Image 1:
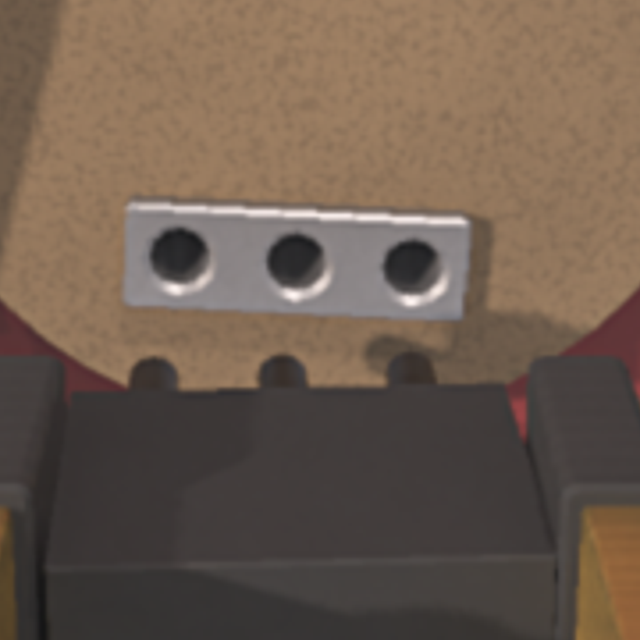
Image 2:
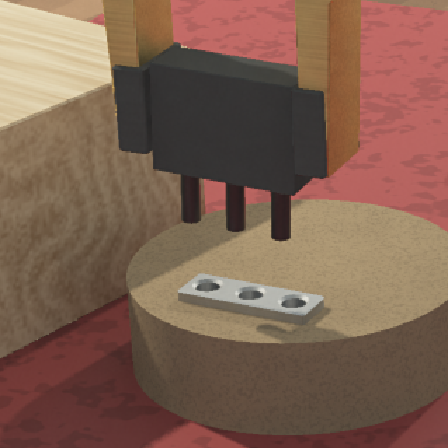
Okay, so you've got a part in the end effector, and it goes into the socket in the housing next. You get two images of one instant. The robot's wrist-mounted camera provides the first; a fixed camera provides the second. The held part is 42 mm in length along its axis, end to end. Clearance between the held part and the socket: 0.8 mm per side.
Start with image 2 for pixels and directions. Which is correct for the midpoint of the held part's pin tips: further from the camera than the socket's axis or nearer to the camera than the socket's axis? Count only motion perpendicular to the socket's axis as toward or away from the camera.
nearer
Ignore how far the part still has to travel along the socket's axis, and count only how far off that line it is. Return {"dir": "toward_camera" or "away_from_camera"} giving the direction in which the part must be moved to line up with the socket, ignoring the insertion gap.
{"dir": "away_from_camera"}
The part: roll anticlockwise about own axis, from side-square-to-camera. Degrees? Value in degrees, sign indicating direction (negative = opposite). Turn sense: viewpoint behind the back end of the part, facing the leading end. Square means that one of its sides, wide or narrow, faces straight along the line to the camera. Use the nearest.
-26
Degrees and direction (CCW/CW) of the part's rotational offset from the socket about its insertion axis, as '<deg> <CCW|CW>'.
3 CCW
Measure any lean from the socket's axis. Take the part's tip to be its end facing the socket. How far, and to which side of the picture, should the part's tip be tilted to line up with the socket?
2° to the right
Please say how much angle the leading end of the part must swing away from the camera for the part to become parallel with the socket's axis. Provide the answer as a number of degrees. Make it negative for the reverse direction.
-1
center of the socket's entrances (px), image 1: (296, 265)
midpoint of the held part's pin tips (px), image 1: (282, 376)
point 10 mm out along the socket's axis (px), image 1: (296, 305)
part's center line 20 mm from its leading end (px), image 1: (291, 486)
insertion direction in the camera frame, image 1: [0.00, -0.26, 0.97]
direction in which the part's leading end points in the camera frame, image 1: [-0.04, -0.26, 0.96]
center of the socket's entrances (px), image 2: (250, 293)
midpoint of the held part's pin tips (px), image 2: (235, 228)
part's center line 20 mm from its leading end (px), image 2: (234, 152)
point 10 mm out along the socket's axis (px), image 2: (248, 256)
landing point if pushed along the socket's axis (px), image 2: (239, 297)
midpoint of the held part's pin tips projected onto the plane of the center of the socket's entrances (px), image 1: (283, 294)
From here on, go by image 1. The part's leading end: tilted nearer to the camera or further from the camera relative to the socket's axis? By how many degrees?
0 degrees
